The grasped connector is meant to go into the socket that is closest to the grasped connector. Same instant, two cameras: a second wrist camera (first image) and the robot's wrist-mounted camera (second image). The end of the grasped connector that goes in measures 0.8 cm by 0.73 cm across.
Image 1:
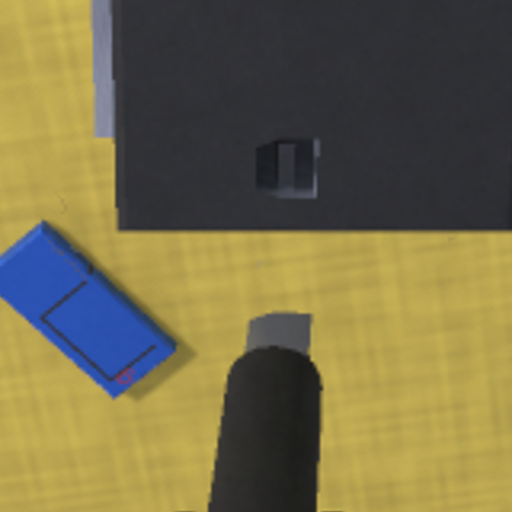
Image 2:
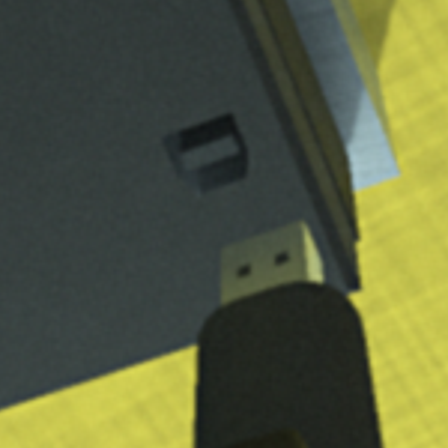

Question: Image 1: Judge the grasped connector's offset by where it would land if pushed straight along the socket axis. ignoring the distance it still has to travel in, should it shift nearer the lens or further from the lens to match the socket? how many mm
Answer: nearer the lens, 7.5 mm
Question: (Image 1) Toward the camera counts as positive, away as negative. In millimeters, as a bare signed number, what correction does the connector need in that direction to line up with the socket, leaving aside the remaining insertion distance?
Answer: 7.5
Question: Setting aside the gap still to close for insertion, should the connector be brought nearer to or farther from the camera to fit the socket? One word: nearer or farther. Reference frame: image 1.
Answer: nearer
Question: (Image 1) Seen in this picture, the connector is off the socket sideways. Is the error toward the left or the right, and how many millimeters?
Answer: Toward the left, 1.8 mm
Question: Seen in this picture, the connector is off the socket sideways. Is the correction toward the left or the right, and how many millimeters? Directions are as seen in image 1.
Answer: Toward the right, 1.8 mm
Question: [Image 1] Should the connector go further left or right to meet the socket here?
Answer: right
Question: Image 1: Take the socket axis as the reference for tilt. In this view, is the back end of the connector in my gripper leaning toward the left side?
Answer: Yes
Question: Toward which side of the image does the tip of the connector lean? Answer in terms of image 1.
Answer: Right
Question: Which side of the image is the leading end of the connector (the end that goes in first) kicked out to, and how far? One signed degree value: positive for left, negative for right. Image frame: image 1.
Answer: -4.2°
